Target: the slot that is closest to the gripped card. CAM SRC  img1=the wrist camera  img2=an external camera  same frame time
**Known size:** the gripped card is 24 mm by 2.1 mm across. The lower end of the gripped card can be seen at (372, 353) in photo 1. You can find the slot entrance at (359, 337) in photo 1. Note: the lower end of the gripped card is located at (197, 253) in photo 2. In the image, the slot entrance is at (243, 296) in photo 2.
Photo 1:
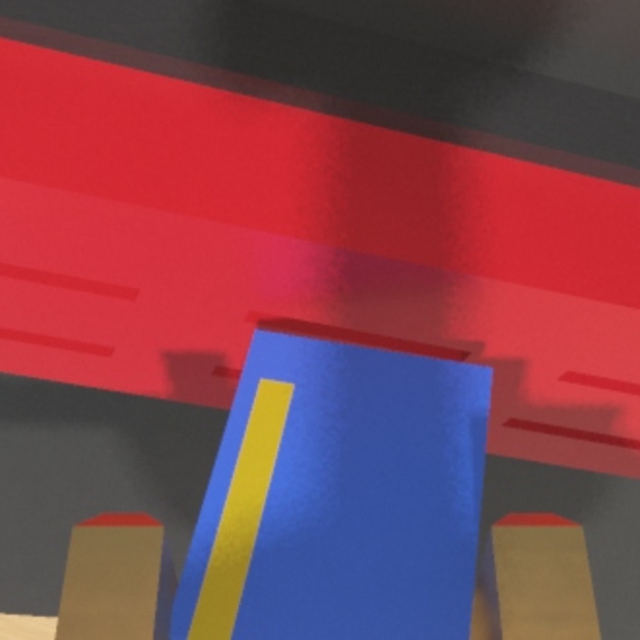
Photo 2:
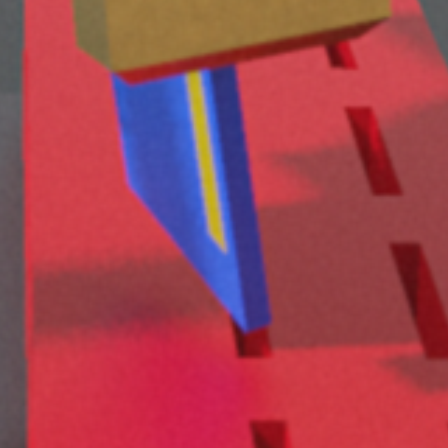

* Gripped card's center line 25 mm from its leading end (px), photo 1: (327, 588)
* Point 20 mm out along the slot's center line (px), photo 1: (354, 531)
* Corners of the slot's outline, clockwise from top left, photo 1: (249, 310), (472, 352), (461, 362), (242, 321)
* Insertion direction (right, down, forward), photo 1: [0.04, -0.79, 0.61]
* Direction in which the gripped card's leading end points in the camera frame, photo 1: [0.18, -0.62, 0.76]
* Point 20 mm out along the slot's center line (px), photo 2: (253, 49)
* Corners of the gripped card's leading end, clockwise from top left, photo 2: (128, 187), (152, 179), (272, 325), (246, 334)
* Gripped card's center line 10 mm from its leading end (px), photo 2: (181, 143)
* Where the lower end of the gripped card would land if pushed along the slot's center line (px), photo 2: (196, 295)
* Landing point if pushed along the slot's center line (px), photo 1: (372, 322)
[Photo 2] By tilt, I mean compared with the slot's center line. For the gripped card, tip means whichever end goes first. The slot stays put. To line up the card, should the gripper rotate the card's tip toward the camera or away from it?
Rotate the tip 13° toward the camera.
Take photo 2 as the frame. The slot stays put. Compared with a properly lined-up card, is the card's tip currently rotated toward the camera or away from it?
The tip is rotated 13° away from the camera.
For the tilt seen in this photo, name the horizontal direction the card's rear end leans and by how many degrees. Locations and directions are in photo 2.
Left, 9°
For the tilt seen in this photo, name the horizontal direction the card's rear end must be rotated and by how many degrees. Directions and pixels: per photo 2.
Right, 9°
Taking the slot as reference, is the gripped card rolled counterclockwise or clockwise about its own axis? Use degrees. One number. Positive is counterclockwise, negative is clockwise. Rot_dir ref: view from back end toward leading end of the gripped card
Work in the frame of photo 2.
19
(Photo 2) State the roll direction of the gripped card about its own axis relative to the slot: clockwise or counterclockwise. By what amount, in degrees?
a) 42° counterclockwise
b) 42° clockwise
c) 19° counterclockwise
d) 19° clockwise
c
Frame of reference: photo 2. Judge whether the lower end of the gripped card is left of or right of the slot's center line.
Left
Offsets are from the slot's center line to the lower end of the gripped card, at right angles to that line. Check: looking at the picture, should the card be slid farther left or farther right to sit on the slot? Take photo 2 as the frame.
Farther right
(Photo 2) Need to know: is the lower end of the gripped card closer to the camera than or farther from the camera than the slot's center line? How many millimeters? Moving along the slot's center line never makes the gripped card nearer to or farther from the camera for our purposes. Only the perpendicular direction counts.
Closer, 0.2 mm
